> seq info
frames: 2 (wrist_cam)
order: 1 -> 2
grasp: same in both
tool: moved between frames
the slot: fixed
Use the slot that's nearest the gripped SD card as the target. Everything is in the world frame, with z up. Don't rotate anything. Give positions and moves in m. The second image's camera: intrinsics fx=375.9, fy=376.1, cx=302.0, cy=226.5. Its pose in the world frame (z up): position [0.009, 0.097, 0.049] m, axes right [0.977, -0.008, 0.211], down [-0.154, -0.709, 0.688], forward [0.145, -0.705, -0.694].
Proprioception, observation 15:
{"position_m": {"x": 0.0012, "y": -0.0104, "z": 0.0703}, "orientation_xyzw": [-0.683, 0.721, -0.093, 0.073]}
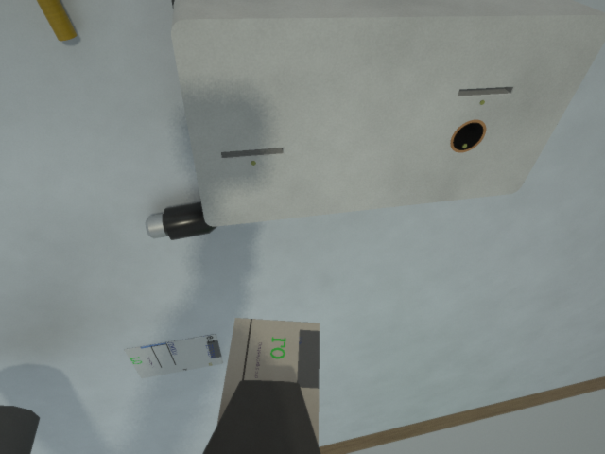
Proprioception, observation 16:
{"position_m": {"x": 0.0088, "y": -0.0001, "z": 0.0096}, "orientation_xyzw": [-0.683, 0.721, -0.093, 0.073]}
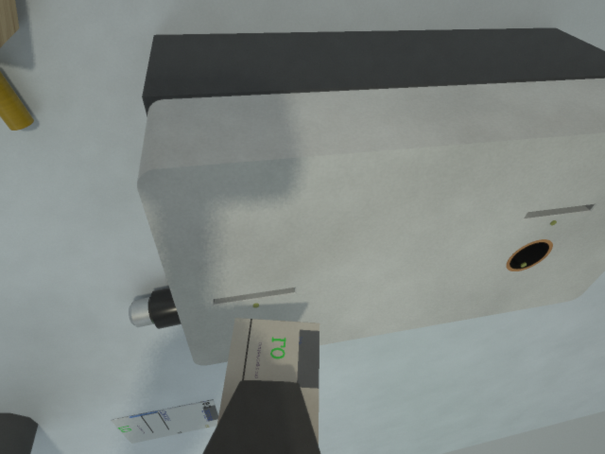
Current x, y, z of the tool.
{"x": 0.0088, "y": -0.0001, "z": 0.0096}
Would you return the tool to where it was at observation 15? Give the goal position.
{"x": 0.0012, "y": -0.0104, "z": 0.0703}
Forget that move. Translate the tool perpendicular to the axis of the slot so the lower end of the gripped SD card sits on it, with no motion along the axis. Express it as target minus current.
{"x": -0.0051, "y": 0.0000, "z": 0.0000}
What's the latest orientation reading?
[-0.683, 0.721, -0.093, 0.073]
